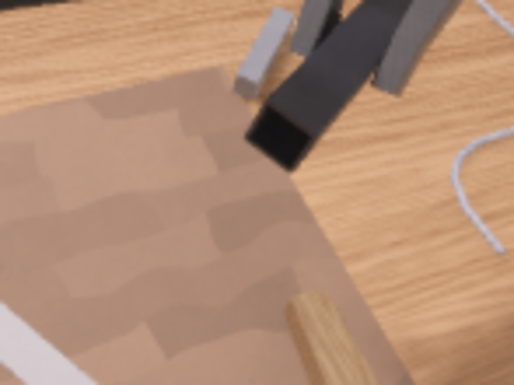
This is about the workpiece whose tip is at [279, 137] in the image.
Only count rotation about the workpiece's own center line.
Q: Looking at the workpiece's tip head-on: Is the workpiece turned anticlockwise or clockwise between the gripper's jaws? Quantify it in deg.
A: 16.6° clockwise
